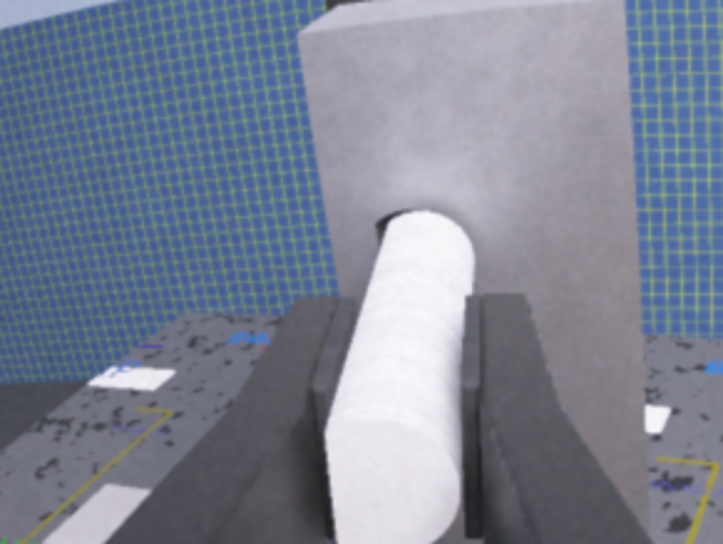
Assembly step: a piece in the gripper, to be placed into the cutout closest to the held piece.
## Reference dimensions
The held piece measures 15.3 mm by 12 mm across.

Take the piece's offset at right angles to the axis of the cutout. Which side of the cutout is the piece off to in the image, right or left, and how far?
Right, 1.4 mm

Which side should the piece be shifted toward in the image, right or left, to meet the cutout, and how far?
Left, 1.4 mm

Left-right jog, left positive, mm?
1.4 mm

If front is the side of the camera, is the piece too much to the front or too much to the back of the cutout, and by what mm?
Too much to the front, 0.9 mm.

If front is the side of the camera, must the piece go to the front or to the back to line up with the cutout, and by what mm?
To the back, 0.9 mm.

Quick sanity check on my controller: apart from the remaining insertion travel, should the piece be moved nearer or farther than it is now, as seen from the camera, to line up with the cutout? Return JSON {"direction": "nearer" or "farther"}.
{"direction": "farther"}

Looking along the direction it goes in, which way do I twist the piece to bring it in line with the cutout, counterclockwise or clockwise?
Twist it 6° counterclockwise.
